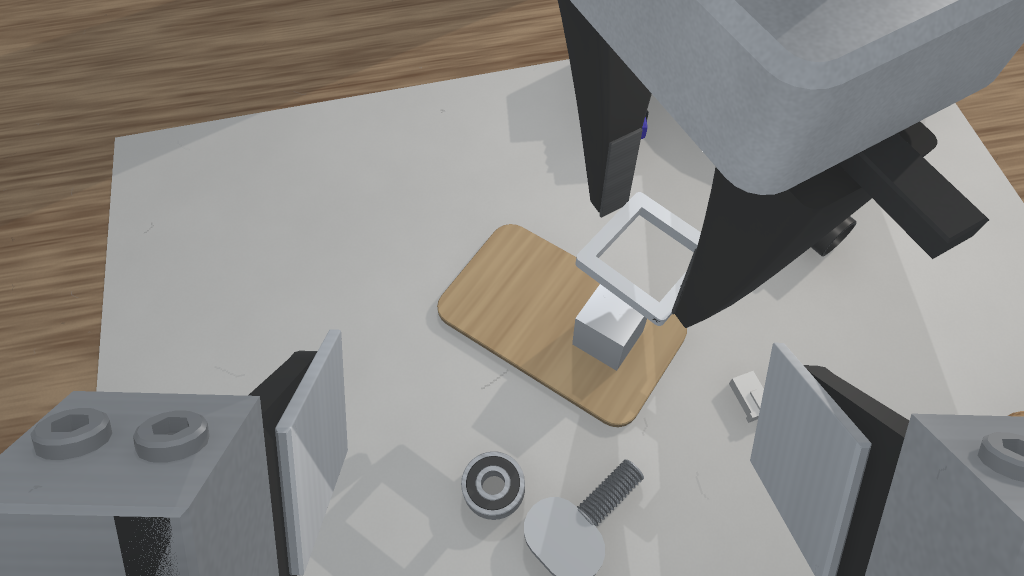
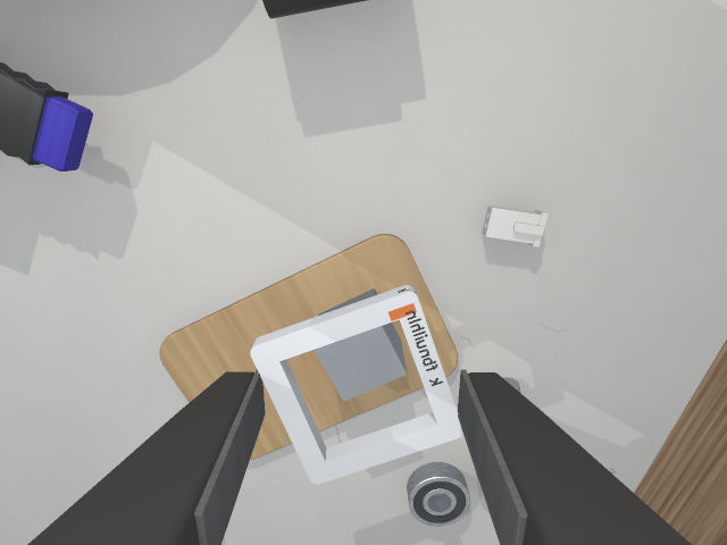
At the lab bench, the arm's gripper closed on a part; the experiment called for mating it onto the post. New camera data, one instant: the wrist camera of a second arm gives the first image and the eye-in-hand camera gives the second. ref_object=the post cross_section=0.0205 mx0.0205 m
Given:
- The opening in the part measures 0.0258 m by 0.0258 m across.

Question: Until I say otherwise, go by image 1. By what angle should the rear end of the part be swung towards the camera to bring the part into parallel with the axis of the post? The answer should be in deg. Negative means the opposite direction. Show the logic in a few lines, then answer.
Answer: Leading end at [647, 260]
10 mm back along its center line: [653, 245]
If it were straight, that would be at [652, 244]
The difference has a component of 0.3 px closer to the camera
At about 2.59 px/mm, that's 0.3 / 2.59 = 0.1 mm
Its rear end leans asin(0.1 / 10) = 1° that way, so its leading end points farther from the camera
Answer: -1
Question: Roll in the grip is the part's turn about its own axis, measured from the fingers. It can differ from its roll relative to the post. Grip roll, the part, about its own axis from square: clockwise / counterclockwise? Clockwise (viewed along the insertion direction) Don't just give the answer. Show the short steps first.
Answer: Across its leading end, its midline runs from [605, 230] to [691, 291]
Square in the fingers, that would run from [618, 221] to [677, 302]
So it's rolled about 20° counterclockwise
Answer: counterclockwise
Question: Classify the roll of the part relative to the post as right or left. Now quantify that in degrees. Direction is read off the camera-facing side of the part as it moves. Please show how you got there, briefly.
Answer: Across its leading end, its midline runs from [605, 230] to [691, 291]
Matched to the post, that would run from [602, 234] to [694, 287]
So it's rolled about 6° left
Answer: left, 6 deg
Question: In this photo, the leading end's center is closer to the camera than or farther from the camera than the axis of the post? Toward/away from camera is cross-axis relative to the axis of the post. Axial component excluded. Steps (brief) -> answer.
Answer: Image 1: leading end at [647, 260], post at [613, 311]
Image 2: leading end at [360, 382], post at [359, 359]
Let g be the gap along the axis, d the offset away from image 1's camera, and s the offset to the right in image 1
s ≈ 7.0 mm
In image 1 it looks 19.2 mm out along the axis: 0.47 g + 0.88 d - 0.03 s = 19.2
In image 2 it looks 4.9 mm out along the axis: 0.46 g - 0.62 d - 0.63 s = 4.9
Solving: g = 29.1 mm, d = 6.5 mm
Answer: farther
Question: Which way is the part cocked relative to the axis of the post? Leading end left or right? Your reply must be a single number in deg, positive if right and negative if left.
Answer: -3
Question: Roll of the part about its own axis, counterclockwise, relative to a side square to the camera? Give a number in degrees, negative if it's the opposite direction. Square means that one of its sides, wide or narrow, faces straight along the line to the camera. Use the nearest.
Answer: -18
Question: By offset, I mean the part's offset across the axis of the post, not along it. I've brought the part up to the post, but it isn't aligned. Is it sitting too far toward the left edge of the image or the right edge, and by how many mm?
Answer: The right edge, 7.0 mm
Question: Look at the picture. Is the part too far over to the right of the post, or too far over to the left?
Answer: right
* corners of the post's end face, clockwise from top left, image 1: [604, 278], [651, 304], [623, 346], [575, 318]
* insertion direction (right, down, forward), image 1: [0.03, 0.47, 0.88]
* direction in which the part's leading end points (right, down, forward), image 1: [-0.01, 0.45, 0.89]
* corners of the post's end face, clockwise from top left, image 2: [310, 344], [376, 314], [407, 374], [343, 401]
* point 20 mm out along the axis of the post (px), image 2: [358, 397]
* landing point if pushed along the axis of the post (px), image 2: [361, 328]
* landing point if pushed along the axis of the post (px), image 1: [636, 301]
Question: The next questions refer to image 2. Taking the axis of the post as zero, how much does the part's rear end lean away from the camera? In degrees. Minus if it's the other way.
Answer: -1
